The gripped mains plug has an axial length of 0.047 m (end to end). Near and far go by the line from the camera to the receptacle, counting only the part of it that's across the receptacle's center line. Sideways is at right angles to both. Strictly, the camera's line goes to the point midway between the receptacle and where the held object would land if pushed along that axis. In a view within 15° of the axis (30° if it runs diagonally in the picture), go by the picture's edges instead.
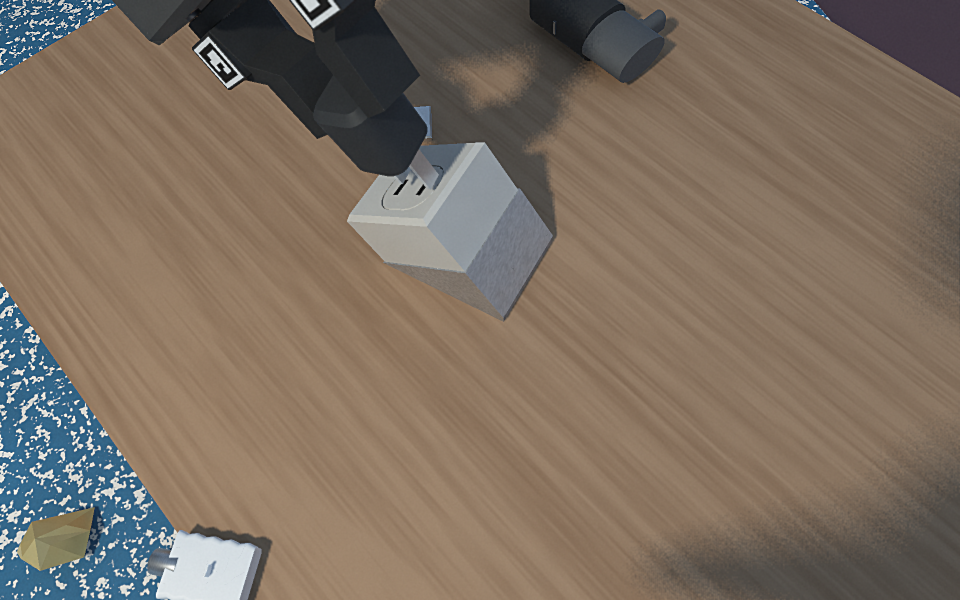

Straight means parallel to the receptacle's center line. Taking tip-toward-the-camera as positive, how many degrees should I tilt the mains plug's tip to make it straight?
16 degrees
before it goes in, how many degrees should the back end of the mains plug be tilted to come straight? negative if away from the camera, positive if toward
-16°
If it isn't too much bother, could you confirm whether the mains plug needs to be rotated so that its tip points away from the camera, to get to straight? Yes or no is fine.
No
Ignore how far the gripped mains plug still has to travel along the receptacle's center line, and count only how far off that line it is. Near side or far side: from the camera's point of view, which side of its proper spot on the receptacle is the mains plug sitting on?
Near side
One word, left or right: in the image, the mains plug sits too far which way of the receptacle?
right
